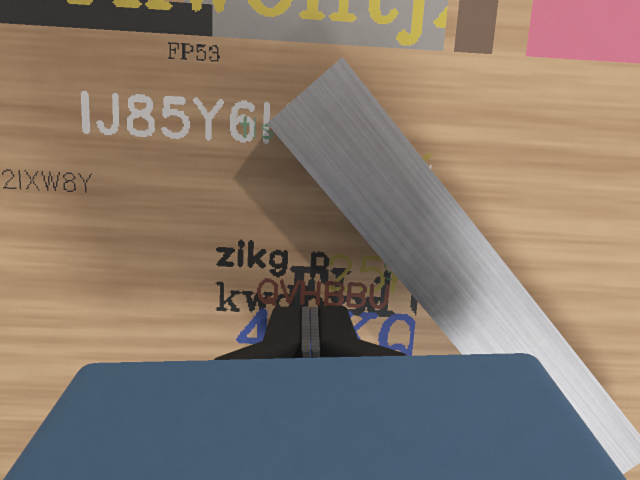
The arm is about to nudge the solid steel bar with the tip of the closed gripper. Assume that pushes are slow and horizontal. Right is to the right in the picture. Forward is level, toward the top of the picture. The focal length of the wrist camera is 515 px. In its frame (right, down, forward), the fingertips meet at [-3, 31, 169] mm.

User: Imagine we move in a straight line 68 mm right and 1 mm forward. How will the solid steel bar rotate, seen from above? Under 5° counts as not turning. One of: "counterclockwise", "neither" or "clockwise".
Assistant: counterclockwise

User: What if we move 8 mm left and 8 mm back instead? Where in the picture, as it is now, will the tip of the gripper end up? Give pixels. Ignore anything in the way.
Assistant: [286, 357]
